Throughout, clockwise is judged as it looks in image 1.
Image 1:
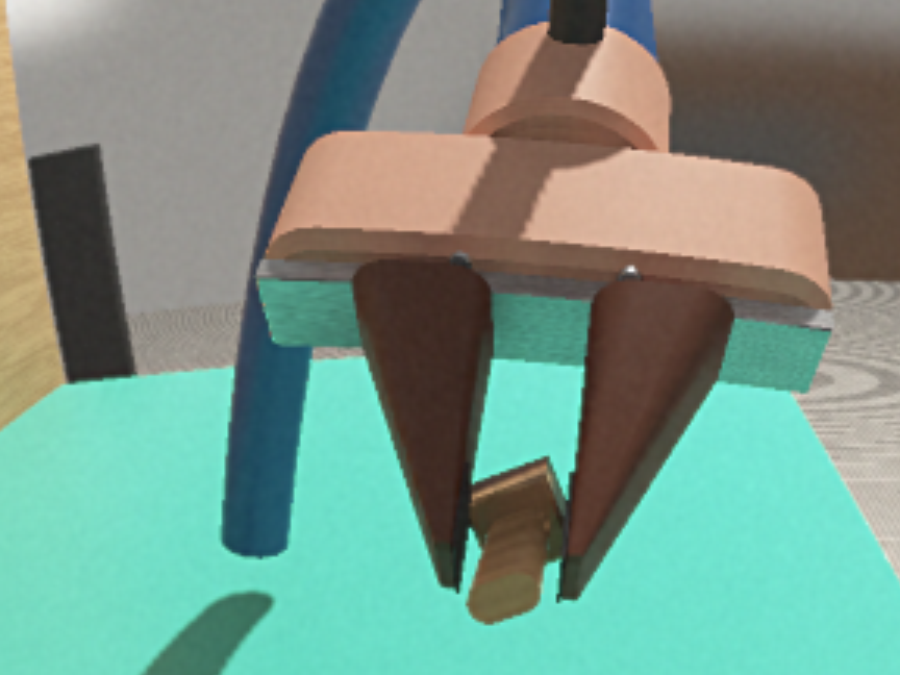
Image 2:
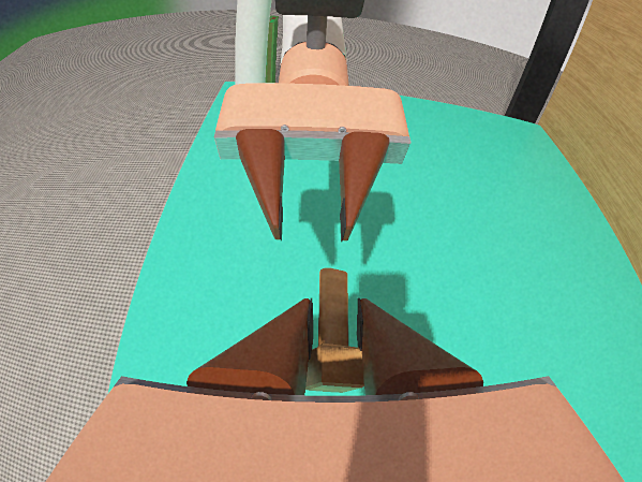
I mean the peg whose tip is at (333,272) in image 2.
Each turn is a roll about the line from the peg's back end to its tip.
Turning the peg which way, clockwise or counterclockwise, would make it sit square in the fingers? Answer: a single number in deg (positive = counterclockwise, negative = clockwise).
-26
